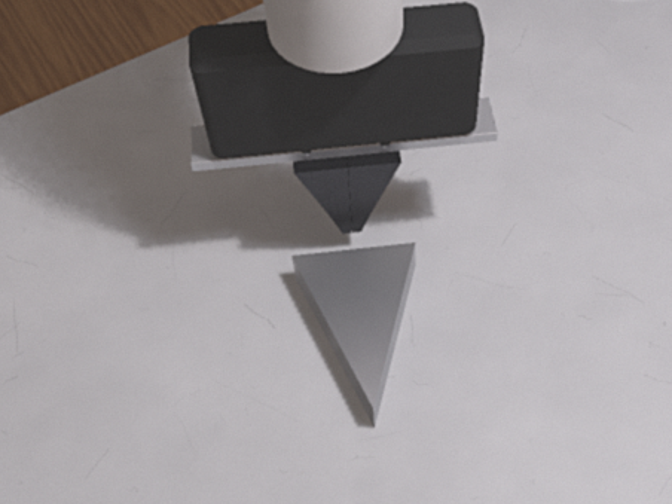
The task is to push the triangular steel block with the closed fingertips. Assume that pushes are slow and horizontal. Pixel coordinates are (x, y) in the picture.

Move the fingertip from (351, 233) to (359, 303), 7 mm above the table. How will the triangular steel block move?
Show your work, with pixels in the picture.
In the picture, it goes mostly down.
The center of mass is at (360, 310). Projected to the push's height, it's at (361, 314).
The push's line passes through the center of mass.
Pushing down, through the center of mass, slides it with almost no turn.
Answer: It slides along with almost no turn.
